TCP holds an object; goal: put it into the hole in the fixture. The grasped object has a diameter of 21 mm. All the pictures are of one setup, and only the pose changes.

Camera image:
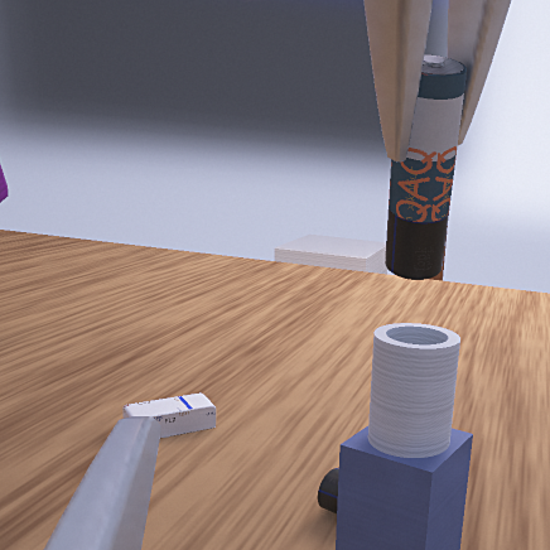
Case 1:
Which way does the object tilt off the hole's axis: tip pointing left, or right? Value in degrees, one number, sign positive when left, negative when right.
1
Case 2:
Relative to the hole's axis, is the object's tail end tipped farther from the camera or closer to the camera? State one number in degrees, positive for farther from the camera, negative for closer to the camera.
-21
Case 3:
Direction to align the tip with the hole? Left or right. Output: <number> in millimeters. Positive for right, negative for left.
3.4

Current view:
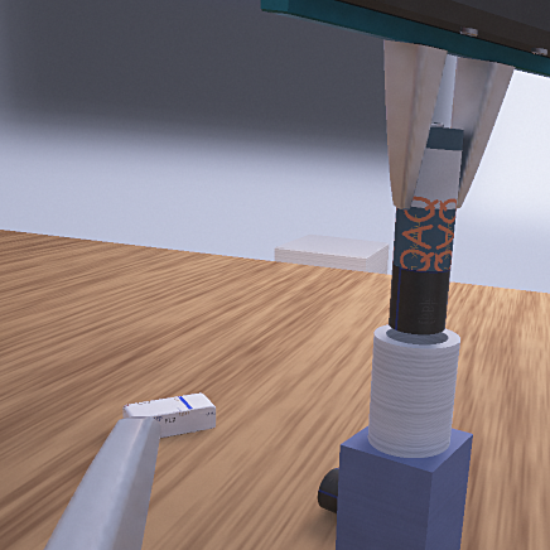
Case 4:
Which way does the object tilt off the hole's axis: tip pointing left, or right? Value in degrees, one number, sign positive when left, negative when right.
0
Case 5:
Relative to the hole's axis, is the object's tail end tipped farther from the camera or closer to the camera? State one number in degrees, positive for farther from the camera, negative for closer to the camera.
0
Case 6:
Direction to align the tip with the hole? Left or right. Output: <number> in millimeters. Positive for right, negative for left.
0.5

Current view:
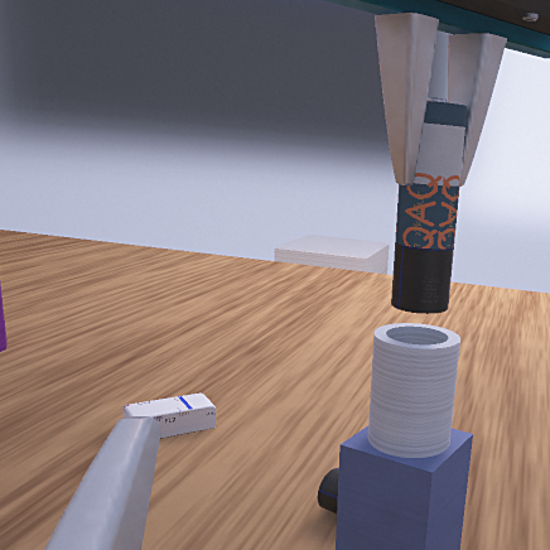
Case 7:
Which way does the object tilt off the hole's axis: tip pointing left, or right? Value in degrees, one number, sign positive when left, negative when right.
0
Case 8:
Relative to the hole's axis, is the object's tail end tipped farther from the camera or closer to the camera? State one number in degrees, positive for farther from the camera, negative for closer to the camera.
0
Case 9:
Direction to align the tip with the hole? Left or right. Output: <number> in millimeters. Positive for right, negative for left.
0.0

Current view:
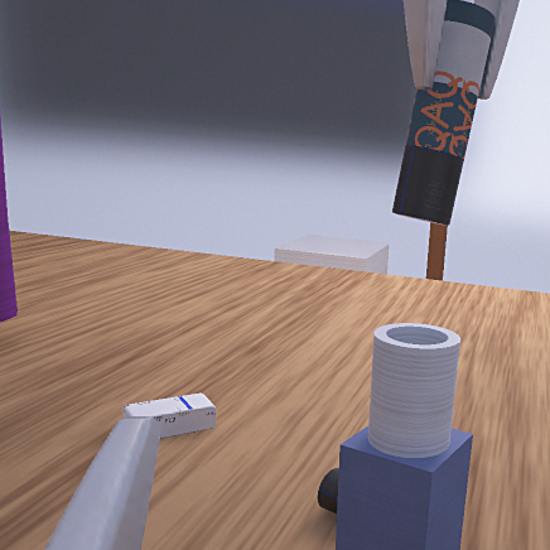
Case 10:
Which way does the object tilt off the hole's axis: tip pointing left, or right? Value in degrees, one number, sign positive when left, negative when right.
8
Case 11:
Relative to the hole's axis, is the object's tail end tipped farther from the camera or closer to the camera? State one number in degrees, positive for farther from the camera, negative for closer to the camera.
8
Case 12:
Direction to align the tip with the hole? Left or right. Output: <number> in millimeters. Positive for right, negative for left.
2.1

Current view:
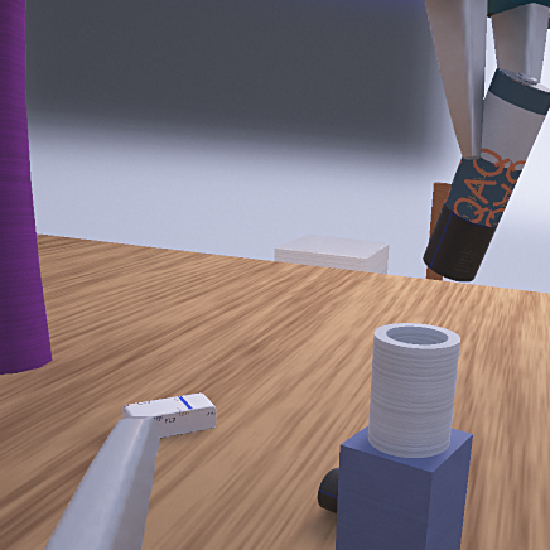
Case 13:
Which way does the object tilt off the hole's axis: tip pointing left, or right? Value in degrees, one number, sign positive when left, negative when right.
16
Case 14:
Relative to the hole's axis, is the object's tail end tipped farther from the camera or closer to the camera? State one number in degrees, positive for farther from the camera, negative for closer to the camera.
-13
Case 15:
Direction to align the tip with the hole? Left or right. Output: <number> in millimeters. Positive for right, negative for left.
-9.5

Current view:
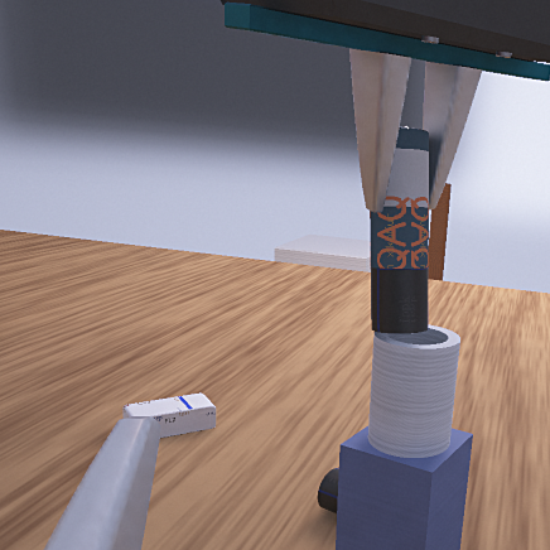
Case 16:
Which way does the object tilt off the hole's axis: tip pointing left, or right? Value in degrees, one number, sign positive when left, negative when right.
-4
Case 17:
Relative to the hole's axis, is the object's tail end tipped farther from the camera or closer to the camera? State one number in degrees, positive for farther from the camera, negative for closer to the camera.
8
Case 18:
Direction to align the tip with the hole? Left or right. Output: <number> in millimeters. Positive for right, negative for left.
6.6

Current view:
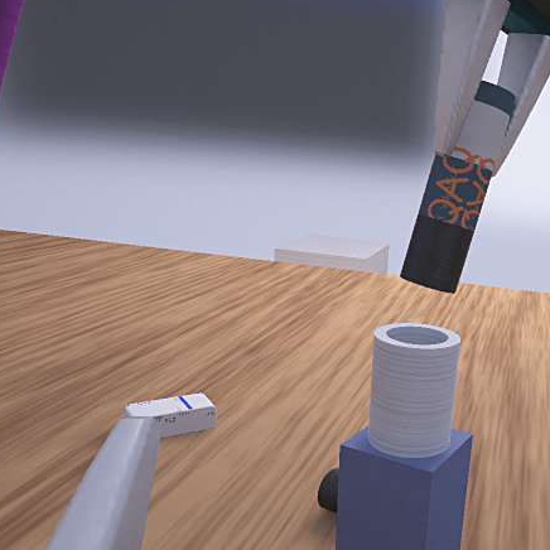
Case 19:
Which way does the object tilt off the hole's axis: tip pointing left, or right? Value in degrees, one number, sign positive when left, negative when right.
12
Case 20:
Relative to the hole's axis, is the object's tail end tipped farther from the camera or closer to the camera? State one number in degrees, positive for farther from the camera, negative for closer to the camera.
7
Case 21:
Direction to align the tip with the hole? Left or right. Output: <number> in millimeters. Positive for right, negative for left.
-2.2
